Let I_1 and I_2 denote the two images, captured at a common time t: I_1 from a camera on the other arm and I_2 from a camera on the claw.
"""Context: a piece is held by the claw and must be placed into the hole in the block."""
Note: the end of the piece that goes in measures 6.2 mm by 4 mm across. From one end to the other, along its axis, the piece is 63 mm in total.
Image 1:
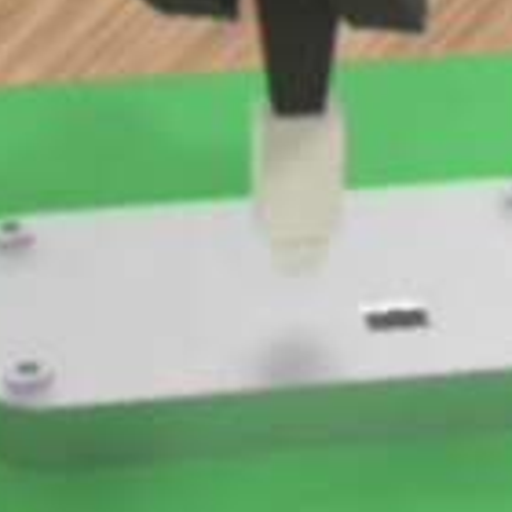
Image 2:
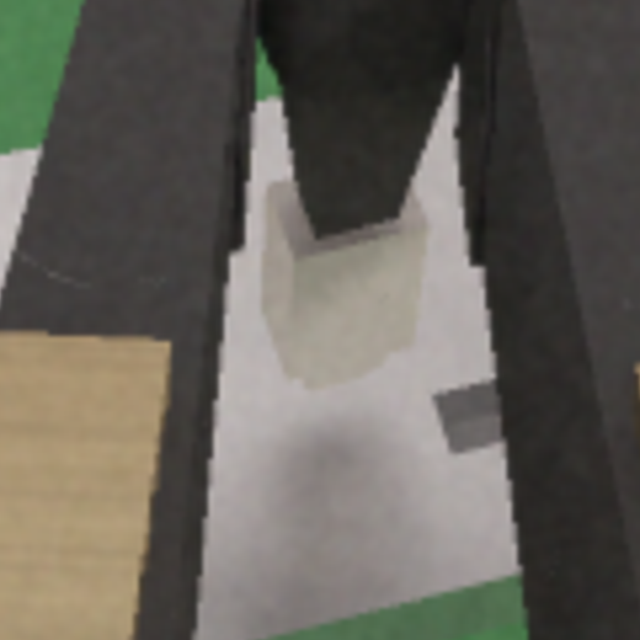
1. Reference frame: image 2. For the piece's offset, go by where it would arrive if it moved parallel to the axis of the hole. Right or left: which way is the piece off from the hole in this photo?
It's off to the left.
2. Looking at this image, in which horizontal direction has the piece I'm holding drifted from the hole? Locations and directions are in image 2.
To the left.
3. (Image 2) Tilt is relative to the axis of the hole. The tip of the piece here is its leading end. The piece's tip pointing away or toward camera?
toward
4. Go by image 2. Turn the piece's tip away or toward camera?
away
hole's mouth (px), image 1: (396, 317)
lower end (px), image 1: (297, 272)
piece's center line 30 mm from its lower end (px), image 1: (297, 27)
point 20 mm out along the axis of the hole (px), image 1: (400, 164)
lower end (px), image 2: (332, 371)
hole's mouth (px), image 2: (489, 411)
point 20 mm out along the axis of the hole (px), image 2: (518, 268)
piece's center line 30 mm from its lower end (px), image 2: (354, 116)
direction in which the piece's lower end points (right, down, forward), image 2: [-0.06, 0.69, 0.72]
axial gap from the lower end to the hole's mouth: 5.2 mm
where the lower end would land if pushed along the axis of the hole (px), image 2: (329, 406)
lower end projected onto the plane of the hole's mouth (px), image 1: (297, 310)
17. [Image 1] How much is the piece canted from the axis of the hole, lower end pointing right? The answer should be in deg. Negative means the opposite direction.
-0.2
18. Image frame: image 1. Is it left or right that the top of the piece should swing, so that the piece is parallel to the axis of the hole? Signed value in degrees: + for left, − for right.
0.2
